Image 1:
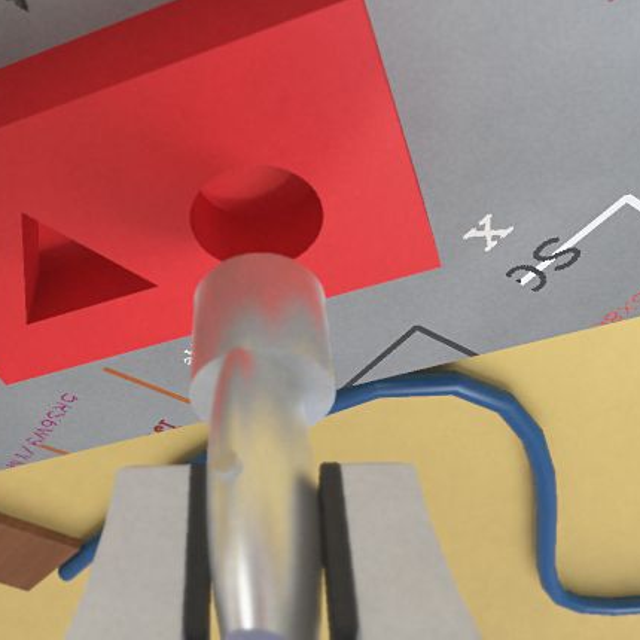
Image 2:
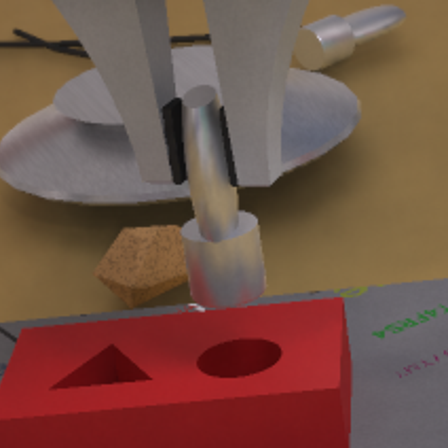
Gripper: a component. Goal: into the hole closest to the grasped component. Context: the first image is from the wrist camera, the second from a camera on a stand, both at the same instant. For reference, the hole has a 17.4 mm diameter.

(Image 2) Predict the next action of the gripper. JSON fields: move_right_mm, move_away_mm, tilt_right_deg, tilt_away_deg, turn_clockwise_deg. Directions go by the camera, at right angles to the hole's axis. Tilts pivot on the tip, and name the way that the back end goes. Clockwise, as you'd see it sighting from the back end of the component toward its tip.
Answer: {"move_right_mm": 0.0, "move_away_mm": 0.0, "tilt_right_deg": 0, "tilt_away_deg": 0, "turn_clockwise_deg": 0}
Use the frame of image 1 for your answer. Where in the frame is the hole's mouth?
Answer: x=256, y=219
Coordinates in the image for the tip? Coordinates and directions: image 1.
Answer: x=259, y=298
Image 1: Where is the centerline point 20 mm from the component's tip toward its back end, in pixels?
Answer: x=263, y=441
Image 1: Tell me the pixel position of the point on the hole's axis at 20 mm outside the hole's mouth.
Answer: x=260, y=333
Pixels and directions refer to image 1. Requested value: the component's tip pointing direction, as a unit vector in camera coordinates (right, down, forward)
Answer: [0.00, -0.69, 0.72]
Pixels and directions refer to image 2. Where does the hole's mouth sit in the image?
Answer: x=239, y=357
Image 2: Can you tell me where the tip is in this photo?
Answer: x=229, y=292
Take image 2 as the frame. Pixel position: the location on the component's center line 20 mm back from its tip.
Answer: x=215, y=199
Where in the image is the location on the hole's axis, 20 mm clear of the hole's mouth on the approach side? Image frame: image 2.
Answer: x=225, y=267
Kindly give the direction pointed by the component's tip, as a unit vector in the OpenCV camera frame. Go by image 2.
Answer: [0.12, 0.92, 0.38]
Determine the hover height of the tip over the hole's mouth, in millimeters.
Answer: 14.5
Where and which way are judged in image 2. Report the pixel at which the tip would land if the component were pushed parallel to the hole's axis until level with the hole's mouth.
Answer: x=239, y=357
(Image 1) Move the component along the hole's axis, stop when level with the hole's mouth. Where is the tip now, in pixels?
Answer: x=256, y=219
